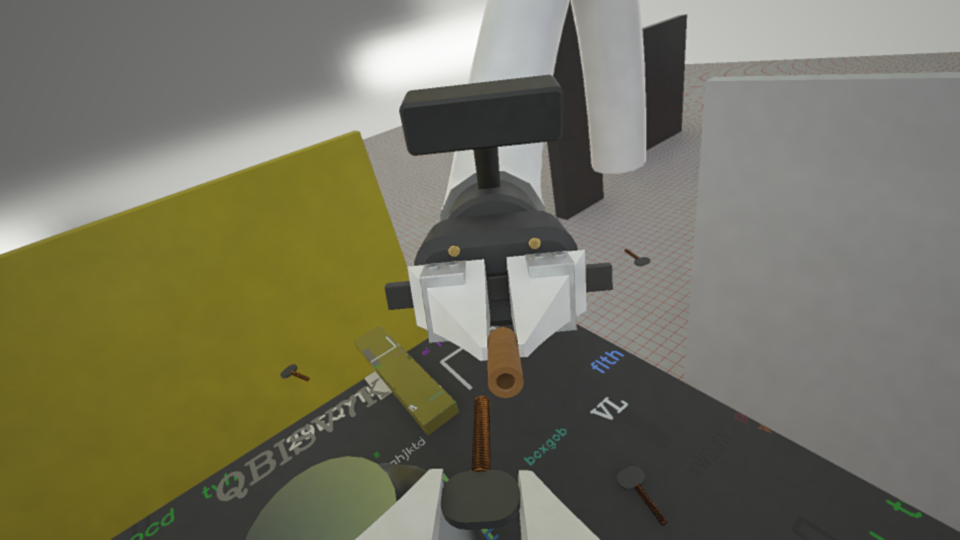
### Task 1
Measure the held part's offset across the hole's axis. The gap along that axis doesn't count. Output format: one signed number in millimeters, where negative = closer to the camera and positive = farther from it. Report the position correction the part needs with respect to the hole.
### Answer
-1.0
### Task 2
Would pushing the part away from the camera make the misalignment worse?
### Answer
Yes
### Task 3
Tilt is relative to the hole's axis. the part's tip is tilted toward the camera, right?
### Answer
yes
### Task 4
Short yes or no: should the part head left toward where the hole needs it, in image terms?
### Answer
No
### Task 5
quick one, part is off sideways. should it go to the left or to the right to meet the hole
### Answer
to the right
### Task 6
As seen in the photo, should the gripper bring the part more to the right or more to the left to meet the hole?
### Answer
It should bring it more to the right.
